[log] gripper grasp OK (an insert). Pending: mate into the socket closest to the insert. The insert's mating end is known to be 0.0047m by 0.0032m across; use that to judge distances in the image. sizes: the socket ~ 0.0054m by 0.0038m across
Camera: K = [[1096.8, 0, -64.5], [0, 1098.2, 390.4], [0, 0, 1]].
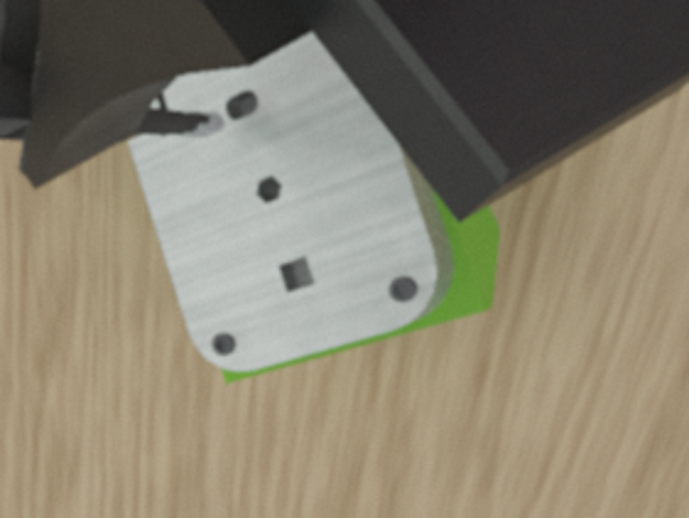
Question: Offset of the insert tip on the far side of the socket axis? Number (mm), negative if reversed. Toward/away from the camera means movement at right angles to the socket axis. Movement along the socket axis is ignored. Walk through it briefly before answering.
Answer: Leading end at [210, 125], socket at [241, 105]
Gap along the axis ≈ 7.3 mm
Pushed straight in, it lands at [228, 126]
Its miss has a component of 9.9 px further from the camera
Scale that way ≈ 5.89 px/mm
Offset = 9.9 / 5.89 = 1.7 mm
So: 1.7
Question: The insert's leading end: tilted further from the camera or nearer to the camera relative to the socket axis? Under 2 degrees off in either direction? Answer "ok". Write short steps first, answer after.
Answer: If it were straight, the insert would be seen about 24° from end-on
It's seen about 24° from end-on
Its rear end leans 24 - 24 = 0°
So: ok
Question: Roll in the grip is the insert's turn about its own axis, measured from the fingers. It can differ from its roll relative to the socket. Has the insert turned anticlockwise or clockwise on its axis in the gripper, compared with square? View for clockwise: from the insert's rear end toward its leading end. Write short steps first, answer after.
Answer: Across its leading end, its midline runs from [207, 115] to [213, 134]
Square in the fingers, that would run from [204, 117] to [216, 133]
So it's rolled about 20° clockwise
So: clockwise
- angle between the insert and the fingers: 45 degrees
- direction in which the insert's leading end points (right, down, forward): [0.61, -0.17, 0.78]
